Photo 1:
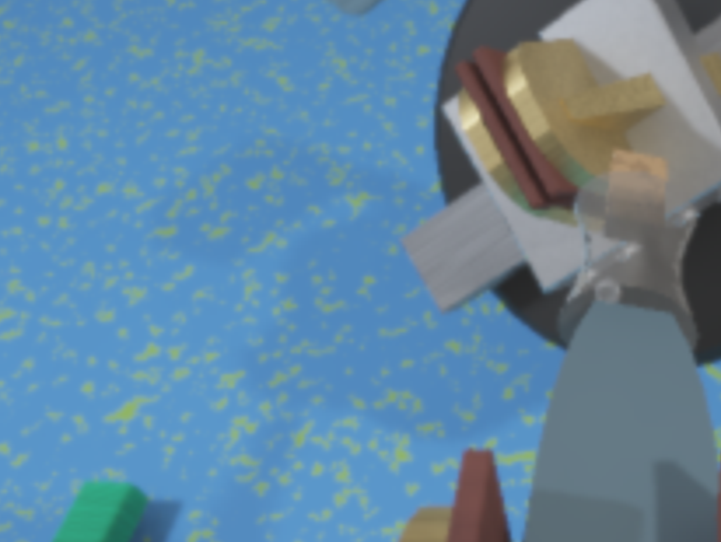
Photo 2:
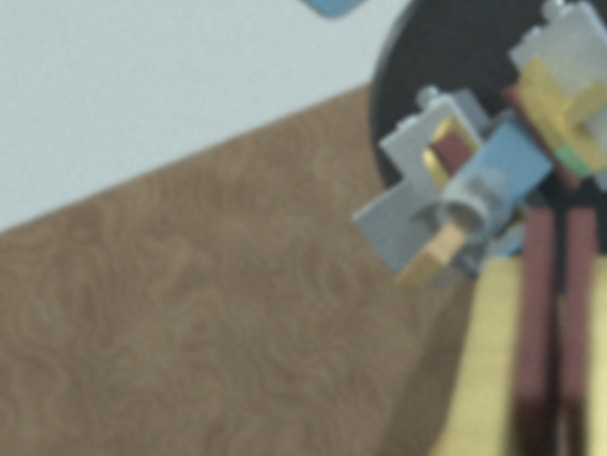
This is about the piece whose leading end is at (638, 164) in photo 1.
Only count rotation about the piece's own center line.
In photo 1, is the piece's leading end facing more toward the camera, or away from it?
Away
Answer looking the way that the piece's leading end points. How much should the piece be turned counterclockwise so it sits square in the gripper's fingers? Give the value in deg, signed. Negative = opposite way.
12
